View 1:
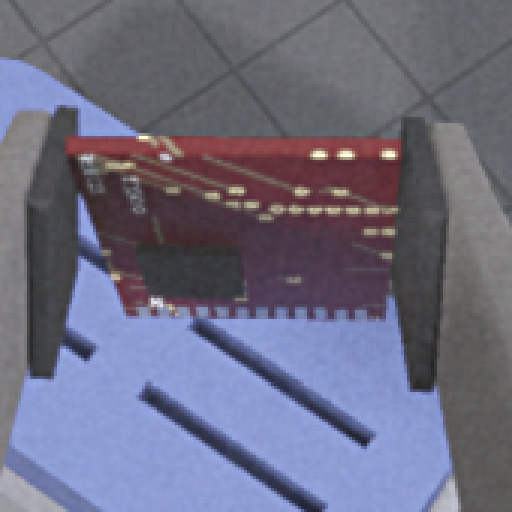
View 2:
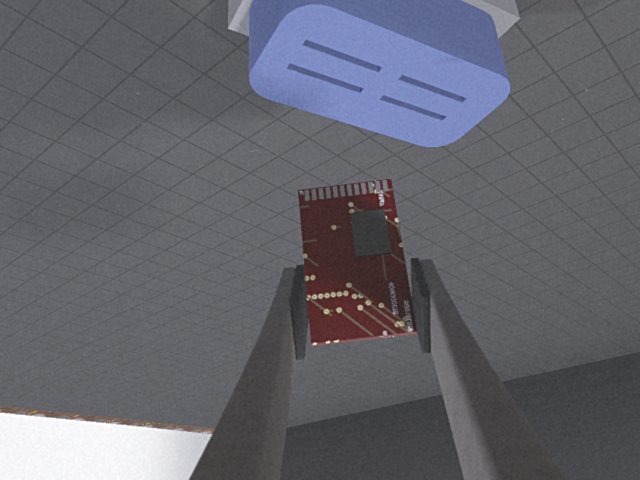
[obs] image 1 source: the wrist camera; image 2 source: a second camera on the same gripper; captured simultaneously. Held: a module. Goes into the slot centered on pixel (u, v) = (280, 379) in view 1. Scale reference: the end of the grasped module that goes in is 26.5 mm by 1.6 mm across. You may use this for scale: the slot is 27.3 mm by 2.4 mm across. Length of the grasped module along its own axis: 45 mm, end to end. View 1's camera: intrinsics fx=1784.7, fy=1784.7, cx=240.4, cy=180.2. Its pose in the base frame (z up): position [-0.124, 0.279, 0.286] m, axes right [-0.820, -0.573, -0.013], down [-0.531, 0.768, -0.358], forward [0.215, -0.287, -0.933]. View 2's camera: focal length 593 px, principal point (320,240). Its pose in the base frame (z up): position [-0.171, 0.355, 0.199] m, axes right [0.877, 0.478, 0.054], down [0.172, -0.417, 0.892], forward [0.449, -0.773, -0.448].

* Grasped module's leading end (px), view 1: (255,312)
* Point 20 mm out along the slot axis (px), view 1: (282,335)
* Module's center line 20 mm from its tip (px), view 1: (246,248)
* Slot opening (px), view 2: (326,79)
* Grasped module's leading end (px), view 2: (344,185)
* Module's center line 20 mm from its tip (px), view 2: (352,248)
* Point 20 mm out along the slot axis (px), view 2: (330,129)
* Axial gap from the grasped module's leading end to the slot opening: 43.1 mm
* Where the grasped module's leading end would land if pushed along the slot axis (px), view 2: (334,69)
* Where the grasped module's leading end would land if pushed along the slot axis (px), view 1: (257,412)
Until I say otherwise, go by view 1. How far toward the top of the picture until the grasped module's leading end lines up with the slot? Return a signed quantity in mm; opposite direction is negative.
4.2
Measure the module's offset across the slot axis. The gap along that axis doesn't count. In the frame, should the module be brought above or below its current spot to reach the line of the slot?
Above
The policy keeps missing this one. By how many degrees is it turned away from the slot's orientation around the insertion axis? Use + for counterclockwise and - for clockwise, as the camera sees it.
33.2°
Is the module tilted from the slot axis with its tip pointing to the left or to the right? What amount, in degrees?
Right, 2.0 degrees
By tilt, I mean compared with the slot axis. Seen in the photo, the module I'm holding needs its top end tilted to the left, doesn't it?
No
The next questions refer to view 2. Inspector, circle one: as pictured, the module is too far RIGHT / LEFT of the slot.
Right
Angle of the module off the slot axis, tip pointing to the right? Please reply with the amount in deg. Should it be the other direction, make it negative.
-2.1
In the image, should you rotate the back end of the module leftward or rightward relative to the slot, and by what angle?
Leftward, 2.1°
